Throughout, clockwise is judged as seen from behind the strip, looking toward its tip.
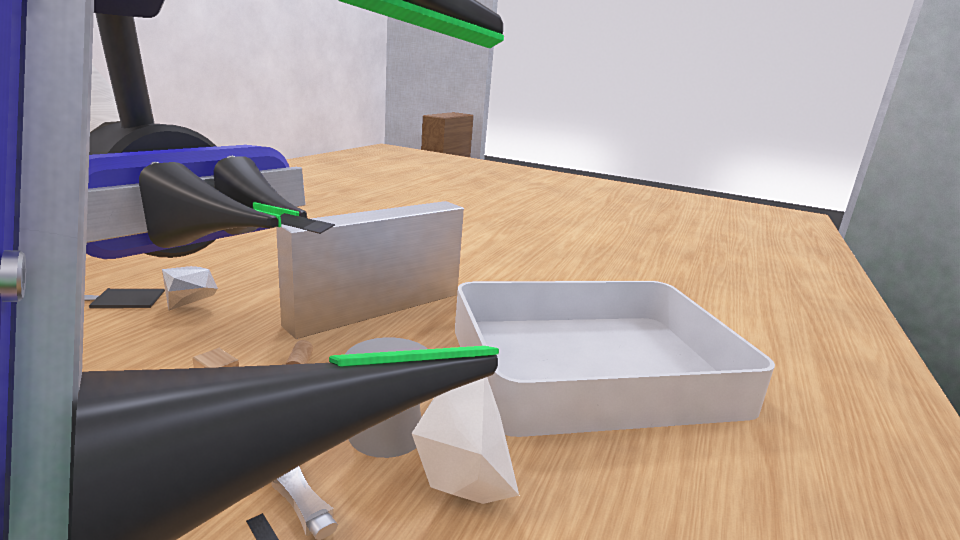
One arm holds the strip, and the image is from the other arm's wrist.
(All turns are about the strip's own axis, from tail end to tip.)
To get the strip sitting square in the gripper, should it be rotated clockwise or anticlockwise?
Anticlockwise

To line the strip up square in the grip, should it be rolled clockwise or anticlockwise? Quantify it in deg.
Anticlockwise, 15°
